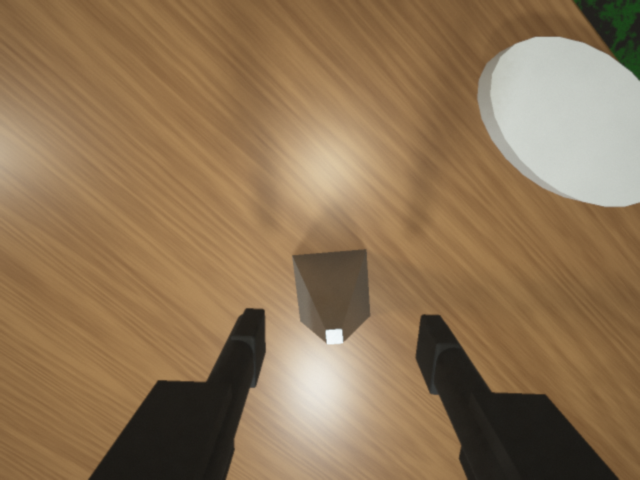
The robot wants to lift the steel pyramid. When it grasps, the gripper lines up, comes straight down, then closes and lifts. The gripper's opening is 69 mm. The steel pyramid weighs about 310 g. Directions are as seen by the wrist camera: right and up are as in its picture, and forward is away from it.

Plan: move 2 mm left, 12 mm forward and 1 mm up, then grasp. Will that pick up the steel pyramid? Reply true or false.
true

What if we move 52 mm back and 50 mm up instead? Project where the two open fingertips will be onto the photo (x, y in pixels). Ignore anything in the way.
(237, 211) and (467, 219)

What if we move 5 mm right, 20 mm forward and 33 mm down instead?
(281, 386) and (415, 391)
